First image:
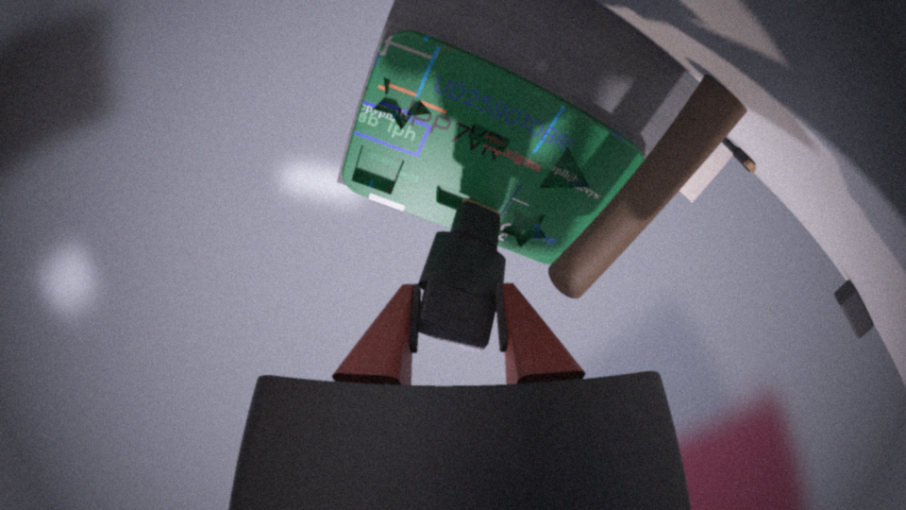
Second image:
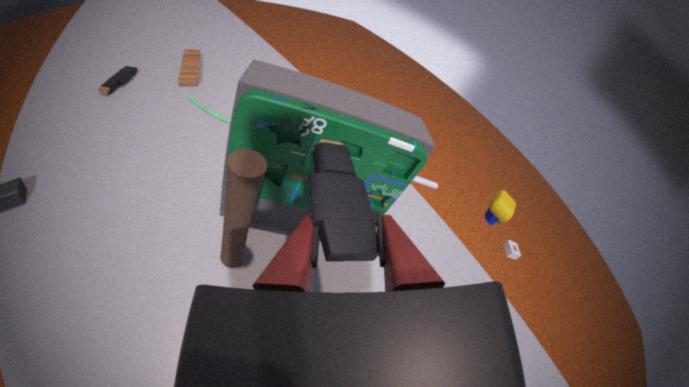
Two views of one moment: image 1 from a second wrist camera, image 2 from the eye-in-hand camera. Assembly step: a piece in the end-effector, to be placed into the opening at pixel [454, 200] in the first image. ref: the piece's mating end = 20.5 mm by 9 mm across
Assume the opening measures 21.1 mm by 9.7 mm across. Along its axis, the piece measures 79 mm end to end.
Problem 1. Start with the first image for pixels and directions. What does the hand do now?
Swing the piece's back end 7° right and 3° to the far side, pivoting on its tip. Twist it 4° clockwise, as seen from its back end. Shift the piece 12.8 mm left and 4.9 mm to the near side. Then guide it straight in.
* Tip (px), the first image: (479, 210)
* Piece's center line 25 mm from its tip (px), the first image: (472, 241)
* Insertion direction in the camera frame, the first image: [0.06, -0.70, 0.71]
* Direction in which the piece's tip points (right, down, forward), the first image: [0.18, -0.65, 0.74]
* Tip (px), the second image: (329, 146)
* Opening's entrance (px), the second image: (348, 150)
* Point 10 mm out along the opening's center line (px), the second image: (350, 159)
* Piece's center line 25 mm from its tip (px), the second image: (335, 173)
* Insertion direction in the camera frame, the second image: [-0.06, -0.74, 0.67]
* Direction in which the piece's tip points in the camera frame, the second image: [-0.18, -0.76, 0.62]
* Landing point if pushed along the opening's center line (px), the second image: (329, 144)
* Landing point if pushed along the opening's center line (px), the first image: (479, 209)
